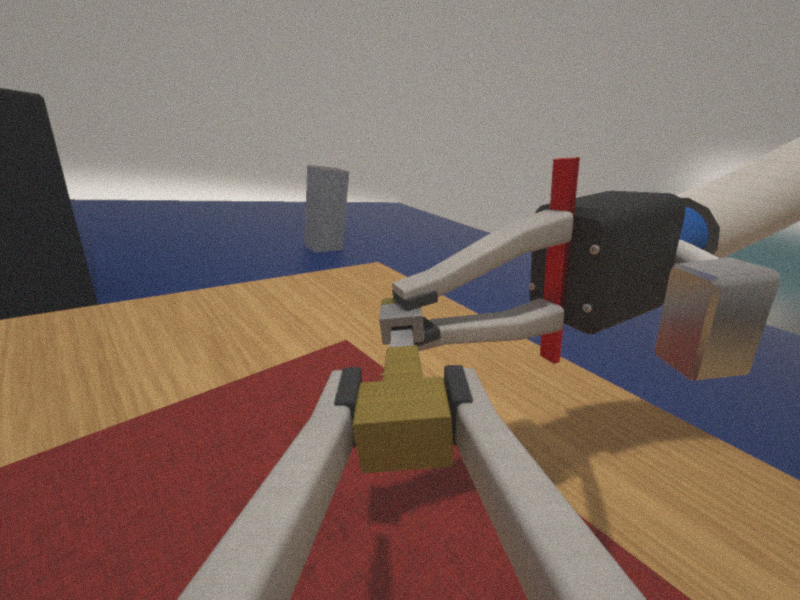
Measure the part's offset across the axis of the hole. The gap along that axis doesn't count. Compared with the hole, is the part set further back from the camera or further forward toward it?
Further forward
